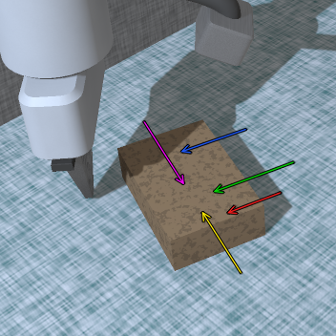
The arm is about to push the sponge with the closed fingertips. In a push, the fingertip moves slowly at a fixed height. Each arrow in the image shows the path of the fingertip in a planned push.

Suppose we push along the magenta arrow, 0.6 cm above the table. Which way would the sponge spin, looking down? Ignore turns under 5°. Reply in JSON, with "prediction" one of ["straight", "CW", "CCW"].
{"prediction": "straight"}

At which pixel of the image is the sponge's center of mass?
(189, 190)

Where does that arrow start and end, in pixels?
From (144, 121) to (183, 183)
